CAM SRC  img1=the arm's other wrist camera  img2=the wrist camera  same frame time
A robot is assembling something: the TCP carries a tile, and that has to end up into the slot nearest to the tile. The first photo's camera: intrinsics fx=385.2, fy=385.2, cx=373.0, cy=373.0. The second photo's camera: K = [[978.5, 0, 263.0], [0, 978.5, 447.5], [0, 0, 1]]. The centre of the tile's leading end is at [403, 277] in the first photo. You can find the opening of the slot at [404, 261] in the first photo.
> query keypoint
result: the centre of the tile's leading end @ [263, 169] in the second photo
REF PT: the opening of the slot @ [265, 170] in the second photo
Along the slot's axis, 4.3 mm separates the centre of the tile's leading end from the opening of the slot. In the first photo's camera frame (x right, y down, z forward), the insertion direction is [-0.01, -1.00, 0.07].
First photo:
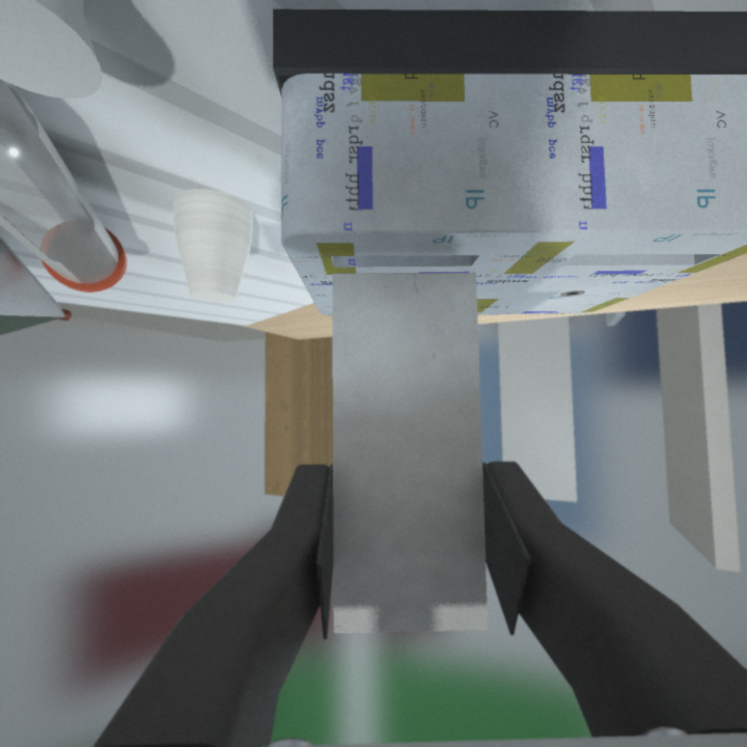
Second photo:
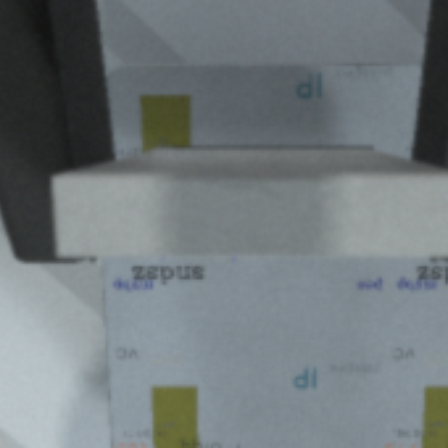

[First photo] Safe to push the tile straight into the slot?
Yes. It's lined up and straight, so slide it straight in.
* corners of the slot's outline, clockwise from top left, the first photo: [331, 256], [480, 255], [471, 266], [333, 267]
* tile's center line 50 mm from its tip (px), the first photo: [406, 471]
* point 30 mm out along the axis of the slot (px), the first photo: [406, 375]
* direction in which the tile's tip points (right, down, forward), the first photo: [-0.01, -1.00, 0.07]
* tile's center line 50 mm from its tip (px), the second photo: [263, 189]
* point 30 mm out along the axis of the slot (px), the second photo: [266, 182]
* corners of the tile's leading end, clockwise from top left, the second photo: [156, 149], [370, 149], [369, 190], [157, 190]
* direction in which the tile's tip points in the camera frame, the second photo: [0.00, -0.32, 0.95]
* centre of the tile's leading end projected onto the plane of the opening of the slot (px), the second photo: [263, 168]
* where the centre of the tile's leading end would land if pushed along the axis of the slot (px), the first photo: [402, 260]

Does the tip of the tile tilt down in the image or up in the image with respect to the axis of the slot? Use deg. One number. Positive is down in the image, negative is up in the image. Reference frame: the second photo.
0
